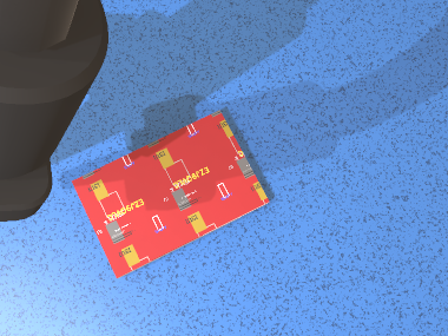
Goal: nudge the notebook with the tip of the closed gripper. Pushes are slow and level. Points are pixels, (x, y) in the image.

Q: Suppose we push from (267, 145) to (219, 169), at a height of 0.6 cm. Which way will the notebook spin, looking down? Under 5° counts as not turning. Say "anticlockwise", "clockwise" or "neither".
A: neither
